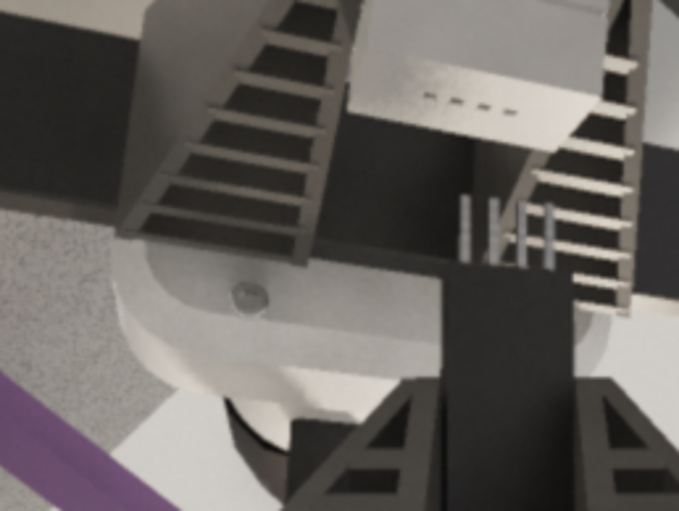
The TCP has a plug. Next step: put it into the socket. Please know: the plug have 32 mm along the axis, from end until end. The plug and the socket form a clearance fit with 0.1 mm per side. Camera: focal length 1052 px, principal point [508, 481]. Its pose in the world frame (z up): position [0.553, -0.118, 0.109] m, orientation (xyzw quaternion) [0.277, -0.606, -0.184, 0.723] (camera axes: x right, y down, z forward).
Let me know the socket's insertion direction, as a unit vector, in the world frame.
[0.00, -0.84, -0.55]

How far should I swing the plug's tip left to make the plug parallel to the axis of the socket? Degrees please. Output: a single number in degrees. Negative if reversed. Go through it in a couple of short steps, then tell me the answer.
Tip at [507, 201]
20 mm back along its center line: [507, 422]
If it were straight, that would be at [488, 424]
The difference has a component of 18.2 px right
At about 11.53 px/mm, that's 18.2 / 11.53 = 1.6 mm
Its back end leans asin(1.6 / 20) = 5° that way, so its tip points left
So: -5

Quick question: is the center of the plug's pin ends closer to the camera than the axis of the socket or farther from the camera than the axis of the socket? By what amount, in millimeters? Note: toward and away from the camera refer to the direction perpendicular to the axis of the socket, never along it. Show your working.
Tip at [507, 201], socket at [469, 104]
Gap along the axis ≈ 9.8 mm
Pushed straight in, it lands at [516, 96]
Its miss has a component of 13.1 px closer to the camera
Scale that way ≈ 4.9 px/mm
Offset = 13.1 / 4.9 = 2.7 mm
So: 2.7 mm closer

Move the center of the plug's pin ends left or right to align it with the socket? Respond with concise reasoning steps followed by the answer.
Tip at [507, 201], socket at [469, 104]
Gap along the axis ≈ 9.8 mm
Pushed straight in, it lands at [516, 96]
Its miss has a component of 45.4 px right
Scale that way ≈ 11.02 px/mm
Offset = 45.4 / 11.02 = 4.1 mm
So: left

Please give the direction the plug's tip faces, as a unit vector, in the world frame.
[-0.07, -0.80, -0.60]

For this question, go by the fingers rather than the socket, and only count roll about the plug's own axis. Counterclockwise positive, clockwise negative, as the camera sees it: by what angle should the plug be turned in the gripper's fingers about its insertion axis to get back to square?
15°

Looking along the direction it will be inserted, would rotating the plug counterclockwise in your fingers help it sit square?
Yes

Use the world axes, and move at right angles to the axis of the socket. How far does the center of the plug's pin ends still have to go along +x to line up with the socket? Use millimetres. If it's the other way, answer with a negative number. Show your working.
Move right ≈ -4.1 mm, along [0.15, -0.54, 0.83]
Move farther from the camera ≈ 2.7 mm, along [-0.99, -0.08, 0.12]
x: -4.1 × 0.15 + 2.7 × -0.99 = -3.3 mm
So: -3.3

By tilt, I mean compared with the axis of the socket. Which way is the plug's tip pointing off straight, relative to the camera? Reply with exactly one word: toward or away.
away

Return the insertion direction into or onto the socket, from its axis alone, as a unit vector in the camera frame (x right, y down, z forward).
[0.08, -0.99, 0.09]

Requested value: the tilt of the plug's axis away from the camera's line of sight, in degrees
67

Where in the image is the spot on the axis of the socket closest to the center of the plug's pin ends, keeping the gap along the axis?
[460, 207]
